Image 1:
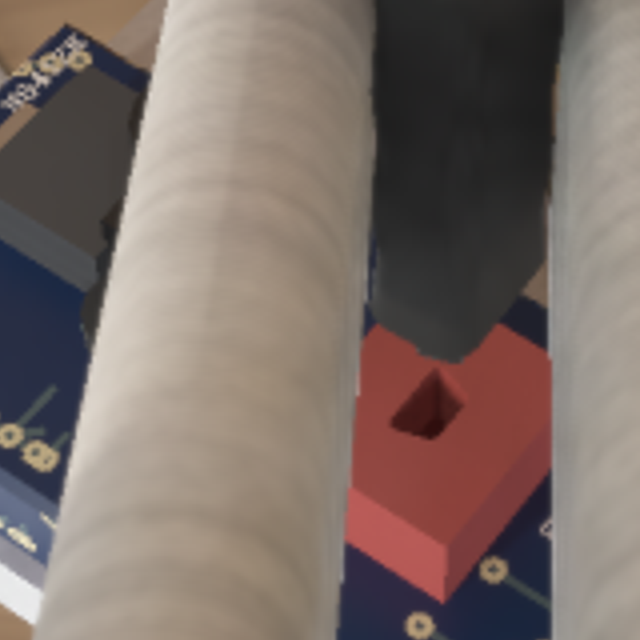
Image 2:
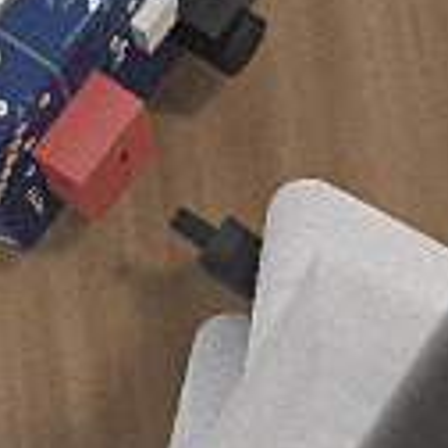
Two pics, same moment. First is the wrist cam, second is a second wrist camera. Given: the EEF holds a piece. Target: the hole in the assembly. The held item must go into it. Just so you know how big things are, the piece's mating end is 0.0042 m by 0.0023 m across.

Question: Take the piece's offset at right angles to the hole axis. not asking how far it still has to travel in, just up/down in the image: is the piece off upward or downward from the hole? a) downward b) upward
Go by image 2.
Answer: a
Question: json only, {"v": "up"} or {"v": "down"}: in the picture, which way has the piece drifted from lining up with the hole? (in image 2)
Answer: {"v": "down"}
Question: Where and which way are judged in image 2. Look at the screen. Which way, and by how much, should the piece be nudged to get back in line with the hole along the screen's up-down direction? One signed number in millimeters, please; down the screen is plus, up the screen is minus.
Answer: -1.4 mm
